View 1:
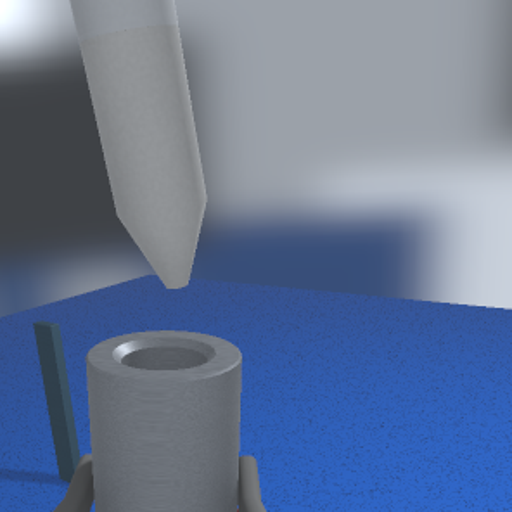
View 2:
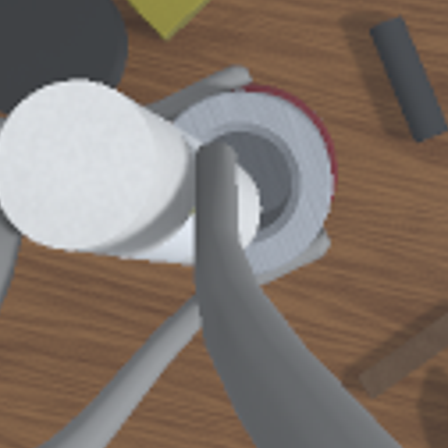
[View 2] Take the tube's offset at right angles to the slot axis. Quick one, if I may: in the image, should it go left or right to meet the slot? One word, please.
right
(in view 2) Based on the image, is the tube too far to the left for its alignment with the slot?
Yes
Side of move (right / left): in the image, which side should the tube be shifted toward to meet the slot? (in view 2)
Right
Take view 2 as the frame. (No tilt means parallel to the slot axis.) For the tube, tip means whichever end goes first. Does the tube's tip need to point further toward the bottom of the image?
No
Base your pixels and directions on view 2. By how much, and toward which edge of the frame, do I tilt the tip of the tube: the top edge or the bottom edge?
8° toward the top edge
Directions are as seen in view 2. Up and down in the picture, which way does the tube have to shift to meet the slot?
Up
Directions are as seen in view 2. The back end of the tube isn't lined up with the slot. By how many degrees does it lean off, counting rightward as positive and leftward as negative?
-6°
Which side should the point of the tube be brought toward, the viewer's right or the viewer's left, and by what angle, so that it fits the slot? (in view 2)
The viewer's left, 6°
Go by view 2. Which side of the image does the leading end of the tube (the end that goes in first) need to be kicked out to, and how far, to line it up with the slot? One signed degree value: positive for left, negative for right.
6°
